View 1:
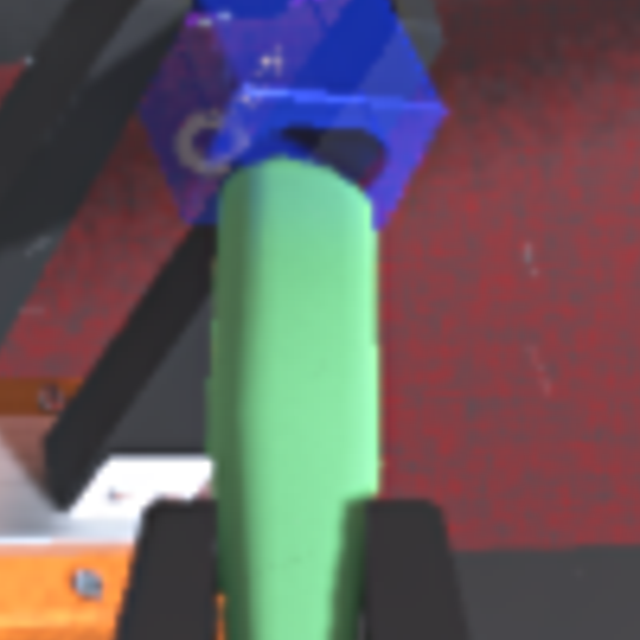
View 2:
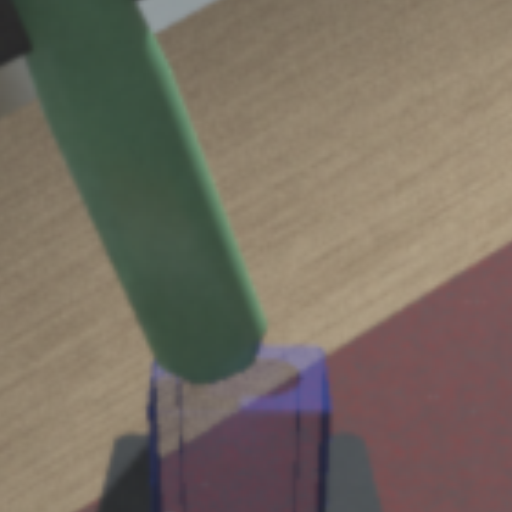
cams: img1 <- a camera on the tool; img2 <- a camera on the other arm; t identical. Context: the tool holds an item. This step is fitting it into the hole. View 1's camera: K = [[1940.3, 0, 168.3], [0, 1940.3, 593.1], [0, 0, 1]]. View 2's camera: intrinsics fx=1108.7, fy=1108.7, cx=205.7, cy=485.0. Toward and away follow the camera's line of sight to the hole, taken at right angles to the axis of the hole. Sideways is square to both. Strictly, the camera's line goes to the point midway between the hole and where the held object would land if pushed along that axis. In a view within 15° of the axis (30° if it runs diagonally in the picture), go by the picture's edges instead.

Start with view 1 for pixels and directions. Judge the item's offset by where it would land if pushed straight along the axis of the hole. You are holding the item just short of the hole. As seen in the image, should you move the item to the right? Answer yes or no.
Yes

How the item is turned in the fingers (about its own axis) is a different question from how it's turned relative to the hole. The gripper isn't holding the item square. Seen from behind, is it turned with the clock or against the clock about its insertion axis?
It's turned with the clock.

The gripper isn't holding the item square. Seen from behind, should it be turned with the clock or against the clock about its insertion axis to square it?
It should be turned against the clock.

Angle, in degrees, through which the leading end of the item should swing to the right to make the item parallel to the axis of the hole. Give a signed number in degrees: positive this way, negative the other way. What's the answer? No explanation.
-14.8

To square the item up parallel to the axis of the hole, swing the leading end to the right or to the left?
Left

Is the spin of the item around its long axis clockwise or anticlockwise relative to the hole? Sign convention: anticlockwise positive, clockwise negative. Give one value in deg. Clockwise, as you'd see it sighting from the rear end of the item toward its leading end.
2.4

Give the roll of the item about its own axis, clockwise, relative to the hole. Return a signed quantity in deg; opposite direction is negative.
-2.4

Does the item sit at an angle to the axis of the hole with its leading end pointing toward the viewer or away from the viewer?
Away

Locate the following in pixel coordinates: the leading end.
[296, 184]

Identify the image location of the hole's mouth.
[313, 167]

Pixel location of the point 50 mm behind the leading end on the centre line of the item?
[291, 569]

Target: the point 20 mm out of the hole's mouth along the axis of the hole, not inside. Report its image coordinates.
[380, 315]

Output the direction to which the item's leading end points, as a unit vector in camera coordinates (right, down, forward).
[0.05, -0.76, 0.65]

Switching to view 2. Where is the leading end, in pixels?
[222, 369]

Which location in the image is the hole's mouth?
[239, 376]

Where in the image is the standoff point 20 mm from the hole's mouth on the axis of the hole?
[239, 230]

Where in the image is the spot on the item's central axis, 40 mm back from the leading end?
[95, 65]

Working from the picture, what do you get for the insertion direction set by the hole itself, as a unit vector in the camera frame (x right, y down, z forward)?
[0.02, 0.81, 0.58]

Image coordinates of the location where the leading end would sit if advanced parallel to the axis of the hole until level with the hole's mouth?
[222, 380]

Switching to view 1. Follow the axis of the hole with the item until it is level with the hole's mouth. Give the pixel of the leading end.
[291, 173]

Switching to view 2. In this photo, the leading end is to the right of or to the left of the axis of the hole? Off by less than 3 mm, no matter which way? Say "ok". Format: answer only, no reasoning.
ok

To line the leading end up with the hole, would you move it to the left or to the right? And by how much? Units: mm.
Right, 2.1 mm
